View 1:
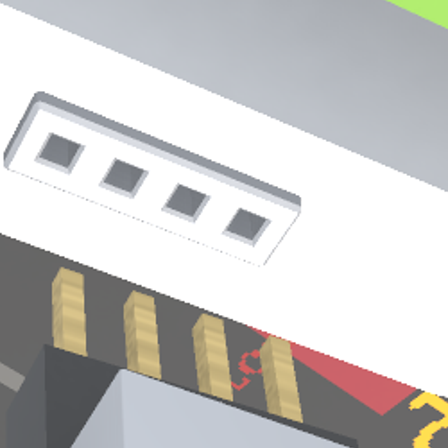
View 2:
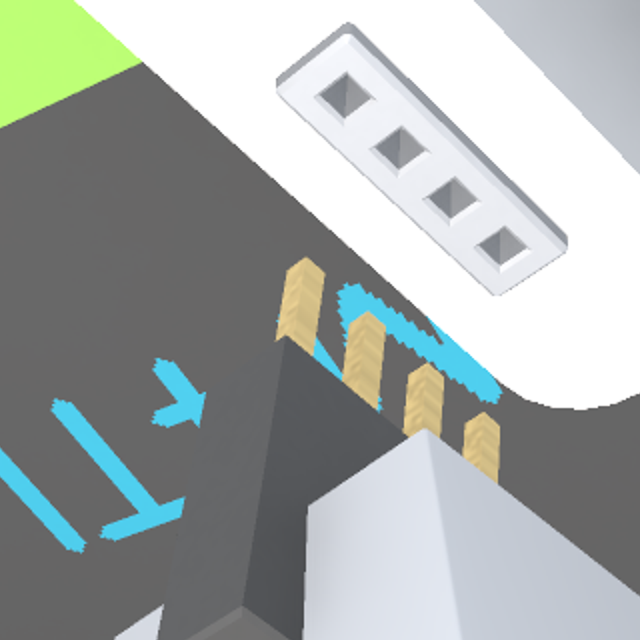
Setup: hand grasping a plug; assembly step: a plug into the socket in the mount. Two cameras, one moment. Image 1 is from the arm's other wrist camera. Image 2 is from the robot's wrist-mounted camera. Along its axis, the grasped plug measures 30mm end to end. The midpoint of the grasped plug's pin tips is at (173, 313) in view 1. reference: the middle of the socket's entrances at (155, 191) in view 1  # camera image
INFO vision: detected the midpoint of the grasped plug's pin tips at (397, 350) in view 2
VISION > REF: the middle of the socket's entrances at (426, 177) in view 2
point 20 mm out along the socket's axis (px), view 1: (160, 379)
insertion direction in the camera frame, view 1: [-0.03, -0.74, 0.67]
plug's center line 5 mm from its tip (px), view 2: (391, 407)
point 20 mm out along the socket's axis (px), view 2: (422, 387)
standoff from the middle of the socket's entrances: 15.5 mm
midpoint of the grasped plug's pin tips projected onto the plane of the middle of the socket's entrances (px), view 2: (402, 193)
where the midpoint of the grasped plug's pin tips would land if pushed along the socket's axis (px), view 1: (167, 171)
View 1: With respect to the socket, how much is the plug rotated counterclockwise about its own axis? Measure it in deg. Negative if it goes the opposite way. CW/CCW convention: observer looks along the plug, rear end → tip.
1.2
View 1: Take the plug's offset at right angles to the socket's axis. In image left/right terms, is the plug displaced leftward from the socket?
No
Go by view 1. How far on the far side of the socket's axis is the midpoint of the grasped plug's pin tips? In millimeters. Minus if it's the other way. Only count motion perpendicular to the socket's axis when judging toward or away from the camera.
-1.7
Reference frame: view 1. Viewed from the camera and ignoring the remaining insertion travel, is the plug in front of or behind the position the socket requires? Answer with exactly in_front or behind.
in_front
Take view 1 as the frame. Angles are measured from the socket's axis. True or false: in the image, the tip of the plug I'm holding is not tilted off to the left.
False
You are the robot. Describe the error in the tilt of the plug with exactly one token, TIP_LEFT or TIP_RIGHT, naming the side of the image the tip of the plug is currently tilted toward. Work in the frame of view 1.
TIP_LEFT
